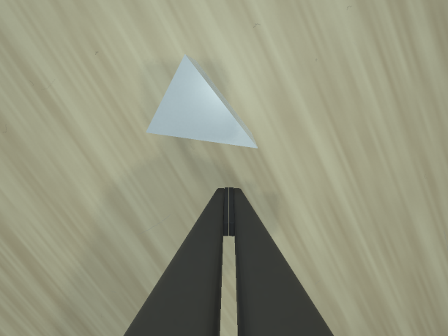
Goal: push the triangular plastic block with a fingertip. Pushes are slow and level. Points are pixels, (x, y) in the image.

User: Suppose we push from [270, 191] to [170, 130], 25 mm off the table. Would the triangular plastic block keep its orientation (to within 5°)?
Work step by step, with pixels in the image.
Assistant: In the image, it goes mostly left.
The center of mass is at [201, 108]. Projected to the push's height, it's at [198, 111].
The push's line passes below the center of mass.
Pushing left, below the center of mass, turns it clockwise.
Answer: No
